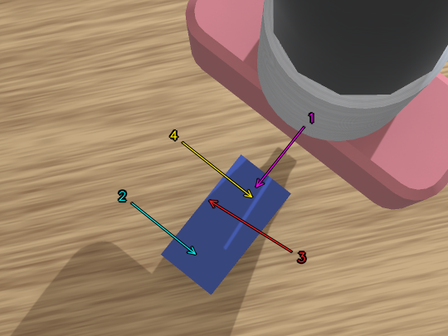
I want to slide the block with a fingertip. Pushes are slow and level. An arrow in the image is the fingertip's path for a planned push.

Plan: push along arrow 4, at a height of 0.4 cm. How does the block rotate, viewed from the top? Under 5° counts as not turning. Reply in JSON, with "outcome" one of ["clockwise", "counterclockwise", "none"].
{"outcome": "clockwise"}
